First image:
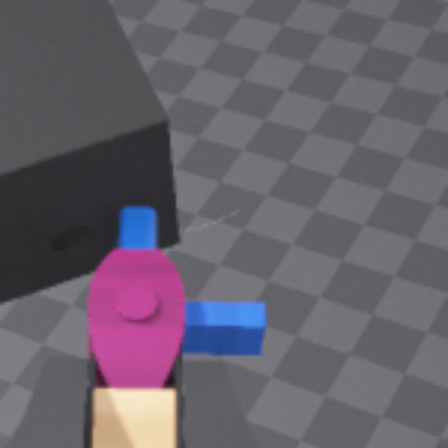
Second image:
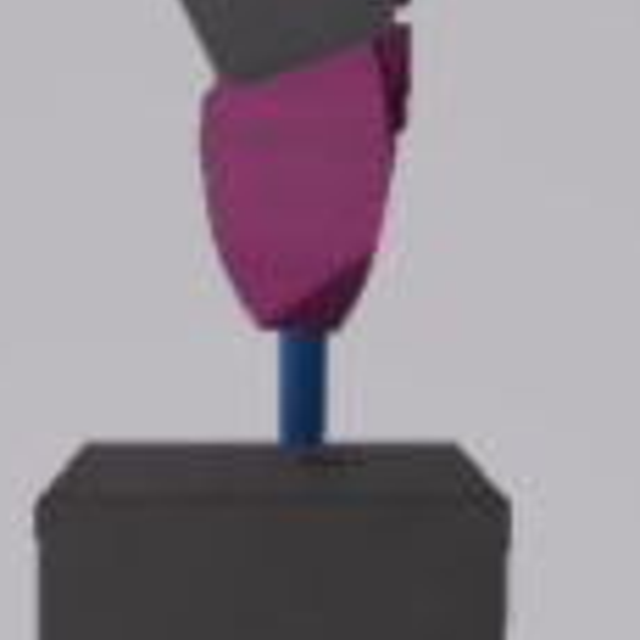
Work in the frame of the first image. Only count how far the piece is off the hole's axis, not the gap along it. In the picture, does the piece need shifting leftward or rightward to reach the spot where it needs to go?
It needs shifting leftward.
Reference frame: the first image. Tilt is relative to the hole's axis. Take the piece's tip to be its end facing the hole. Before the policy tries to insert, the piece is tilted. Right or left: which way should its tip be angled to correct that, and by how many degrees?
Left, 20.1 degrees
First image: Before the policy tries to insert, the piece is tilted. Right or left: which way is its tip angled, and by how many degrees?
Right, 20.1 degrees
